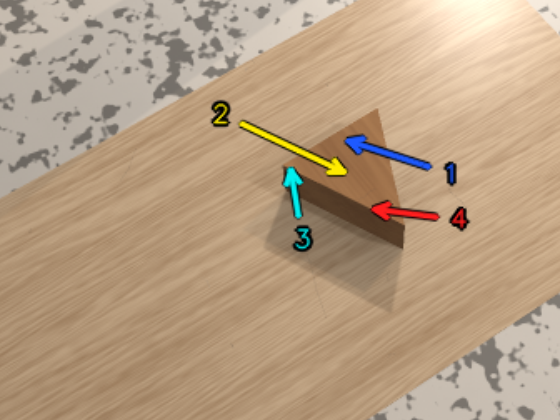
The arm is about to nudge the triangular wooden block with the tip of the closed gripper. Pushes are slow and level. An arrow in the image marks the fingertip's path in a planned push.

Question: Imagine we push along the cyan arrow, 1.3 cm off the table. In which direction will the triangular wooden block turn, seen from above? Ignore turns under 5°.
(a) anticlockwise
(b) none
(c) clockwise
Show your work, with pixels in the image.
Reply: The push goes from [298, 215] to [290, 170].
In the image, it goes mostly up.
The center of mass is at [354, 178].
The push's line passes left of the center of mass.
Pushing up, left of the center of mass, turns it clockwise.
Answer: c
